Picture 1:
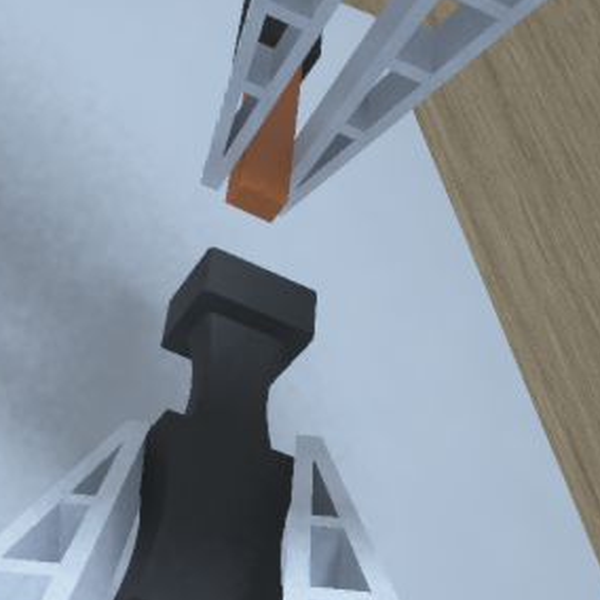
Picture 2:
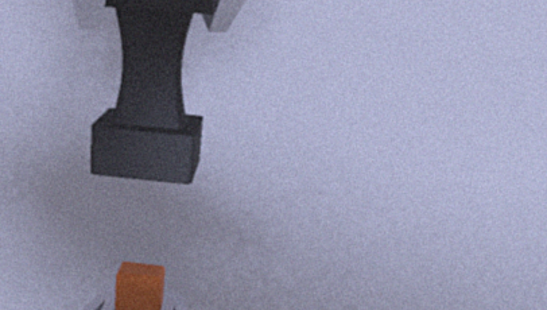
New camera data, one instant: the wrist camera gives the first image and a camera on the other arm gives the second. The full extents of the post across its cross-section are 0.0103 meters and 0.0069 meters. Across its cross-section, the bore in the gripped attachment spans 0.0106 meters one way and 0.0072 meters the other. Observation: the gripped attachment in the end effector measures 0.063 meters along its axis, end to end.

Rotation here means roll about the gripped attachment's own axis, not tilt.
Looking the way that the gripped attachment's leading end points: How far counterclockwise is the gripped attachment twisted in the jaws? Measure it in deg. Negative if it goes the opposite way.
-27

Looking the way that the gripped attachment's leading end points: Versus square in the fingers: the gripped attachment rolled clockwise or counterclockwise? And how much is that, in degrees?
27° clockwise

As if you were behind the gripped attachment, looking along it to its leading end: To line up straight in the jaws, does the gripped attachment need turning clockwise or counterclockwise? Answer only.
Counterclockwise
